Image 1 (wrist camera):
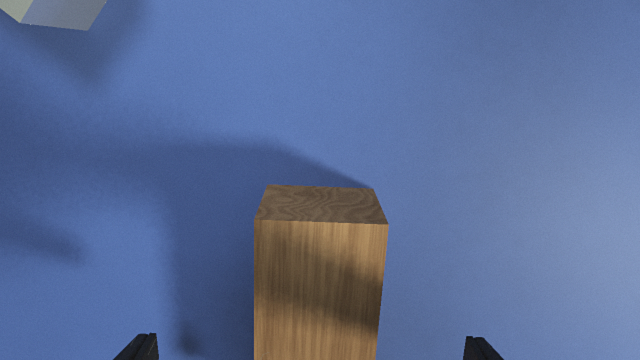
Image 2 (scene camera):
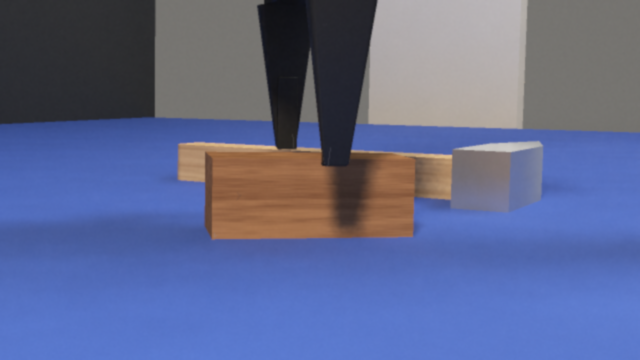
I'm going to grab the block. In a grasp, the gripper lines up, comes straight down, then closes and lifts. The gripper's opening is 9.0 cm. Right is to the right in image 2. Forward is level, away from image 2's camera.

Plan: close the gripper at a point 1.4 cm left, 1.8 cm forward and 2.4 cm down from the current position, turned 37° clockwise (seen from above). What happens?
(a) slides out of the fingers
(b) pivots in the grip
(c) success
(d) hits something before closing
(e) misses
d
